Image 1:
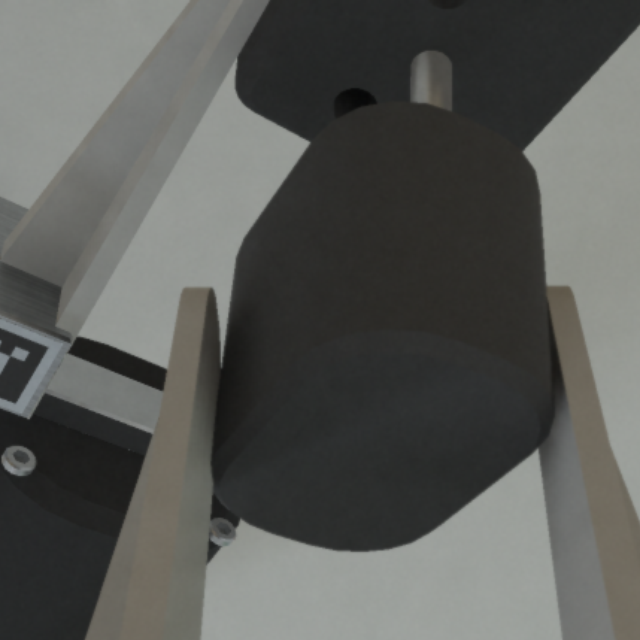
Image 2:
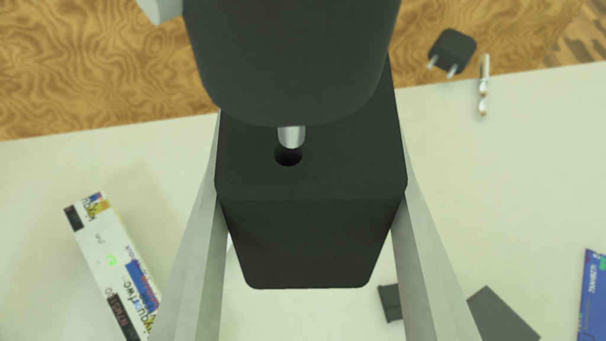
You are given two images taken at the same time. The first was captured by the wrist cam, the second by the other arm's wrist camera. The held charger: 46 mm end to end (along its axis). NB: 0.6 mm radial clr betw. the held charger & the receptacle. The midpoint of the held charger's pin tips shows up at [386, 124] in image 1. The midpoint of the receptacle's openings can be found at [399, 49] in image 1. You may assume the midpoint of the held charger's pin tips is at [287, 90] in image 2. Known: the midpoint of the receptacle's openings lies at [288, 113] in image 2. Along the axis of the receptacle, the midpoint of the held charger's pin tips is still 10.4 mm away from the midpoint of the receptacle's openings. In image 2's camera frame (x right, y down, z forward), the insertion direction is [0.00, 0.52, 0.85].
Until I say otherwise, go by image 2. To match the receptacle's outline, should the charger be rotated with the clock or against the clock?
with

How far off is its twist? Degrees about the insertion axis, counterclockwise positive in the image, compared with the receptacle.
+4
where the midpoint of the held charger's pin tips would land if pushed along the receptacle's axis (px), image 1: [385, 70]
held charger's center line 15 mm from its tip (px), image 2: [287, 30]

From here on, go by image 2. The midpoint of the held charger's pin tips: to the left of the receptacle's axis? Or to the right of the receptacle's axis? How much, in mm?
0.0 mm

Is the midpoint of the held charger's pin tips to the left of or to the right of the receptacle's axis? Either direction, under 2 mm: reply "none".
none
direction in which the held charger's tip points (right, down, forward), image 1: [0.03, -0.82, 0.57]

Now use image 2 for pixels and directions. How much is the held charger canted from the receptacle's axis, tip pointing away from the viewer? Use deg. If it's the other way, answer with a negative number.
6

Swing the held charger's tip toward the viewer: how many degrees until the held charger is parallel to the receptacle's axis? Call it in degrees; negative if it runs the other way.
6

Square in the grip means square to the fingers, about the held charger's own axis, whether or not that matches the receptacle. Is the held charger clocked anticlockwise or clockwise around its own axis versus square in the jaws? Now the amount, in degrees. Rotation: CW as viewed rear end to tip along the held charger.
clockwise, 29°
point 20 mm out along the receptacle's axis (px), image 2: [285, 35]
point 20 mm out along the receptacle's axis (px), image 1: [403, 156]

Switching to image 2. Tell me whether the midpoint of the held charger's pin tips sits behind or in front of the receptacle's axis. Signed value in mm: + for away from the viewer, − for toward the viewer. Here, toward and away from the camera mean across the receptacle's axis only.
-3.3

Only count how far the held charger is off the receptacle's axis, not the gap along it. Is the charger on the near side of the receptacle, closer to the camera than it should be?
Yes
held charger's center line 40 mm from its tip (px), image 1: [374, 414]
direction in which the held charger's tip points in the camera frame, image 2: [-0.02, 0.43, 0.90]
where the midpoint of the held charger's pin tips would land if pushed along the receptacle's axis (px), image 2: [289, 126]
